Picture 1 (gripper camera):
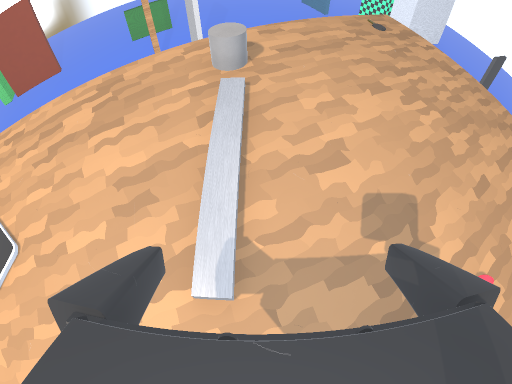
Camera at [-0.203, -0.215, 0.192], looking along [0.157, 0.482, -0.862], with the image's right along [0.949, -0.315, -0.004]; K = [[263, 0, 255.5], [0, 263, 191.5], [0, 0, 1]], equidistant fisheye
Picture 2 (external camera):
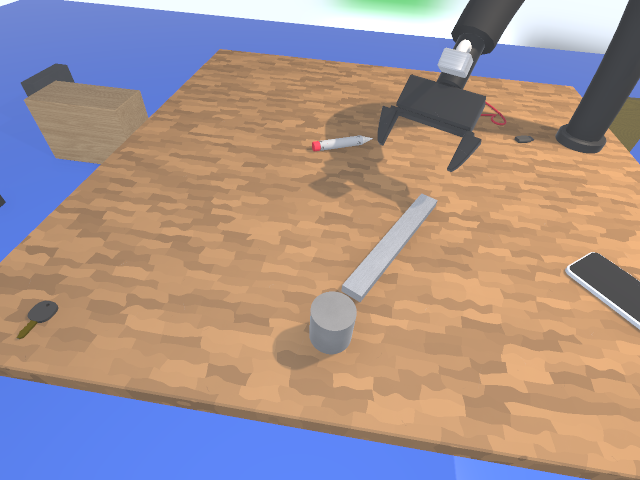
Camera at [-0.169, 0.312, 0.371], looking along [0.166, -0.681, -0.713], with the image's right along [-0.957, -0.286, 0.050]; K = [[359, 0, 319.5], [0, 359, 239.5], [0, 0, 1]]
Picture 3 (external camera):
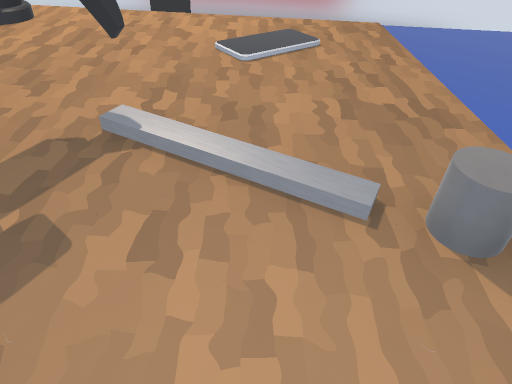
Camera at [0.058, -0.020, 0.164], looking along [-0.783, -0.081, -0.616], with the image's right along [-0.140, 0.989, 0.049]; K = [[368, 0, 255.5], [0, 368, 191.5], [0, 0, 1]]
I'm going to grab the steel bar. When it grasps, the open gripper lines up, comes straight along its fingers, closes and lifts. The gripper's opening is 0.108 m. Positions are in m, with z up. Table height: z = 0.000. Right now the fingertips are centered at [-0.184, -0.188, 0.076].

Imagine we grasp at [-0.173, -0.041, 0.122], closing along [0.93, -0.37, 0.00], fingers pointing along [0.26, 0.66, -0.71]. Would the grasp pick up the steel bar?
No.
